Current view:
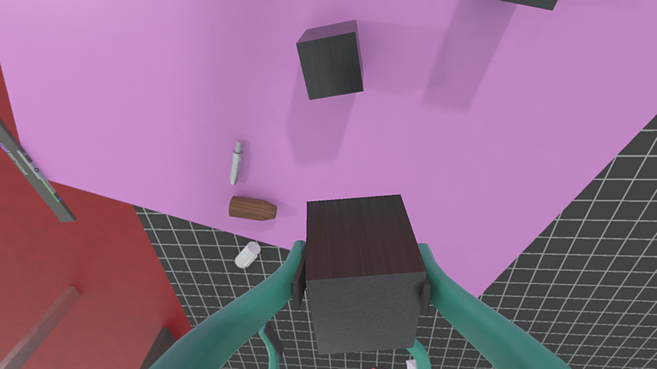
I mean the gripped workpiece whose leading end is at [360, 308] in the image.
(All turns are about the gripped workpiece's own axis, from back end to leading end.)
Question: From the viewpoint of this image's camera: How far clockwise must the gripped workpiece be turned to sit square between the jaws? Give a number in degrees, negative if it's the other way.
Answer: +7
